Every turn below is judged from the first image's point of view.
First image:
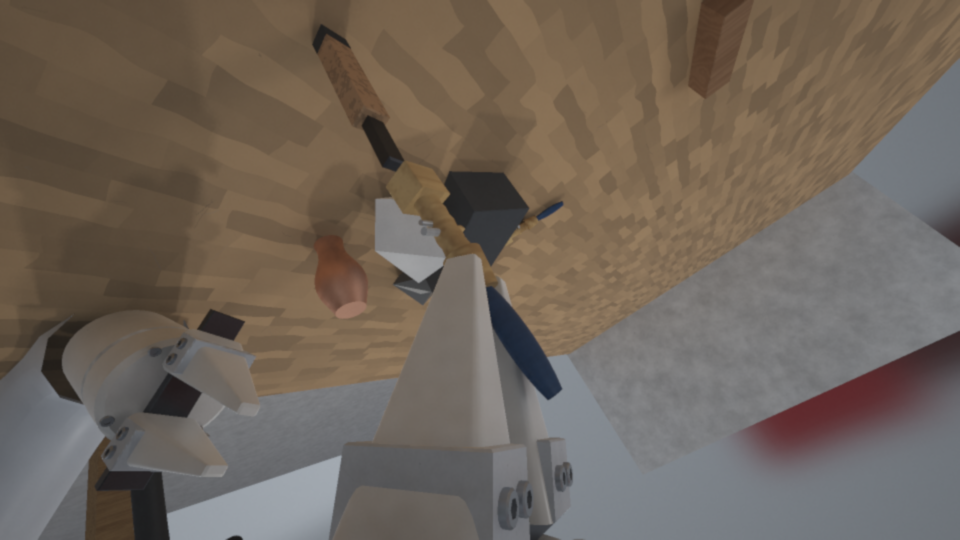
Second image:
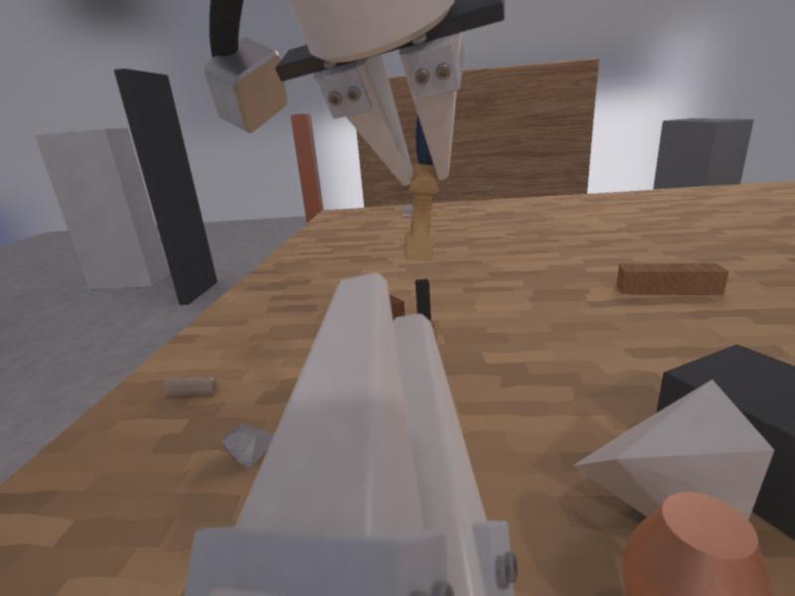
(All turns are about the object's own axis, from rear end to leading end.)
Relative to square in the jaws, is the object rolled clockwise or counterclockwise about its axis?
Counterclockwise
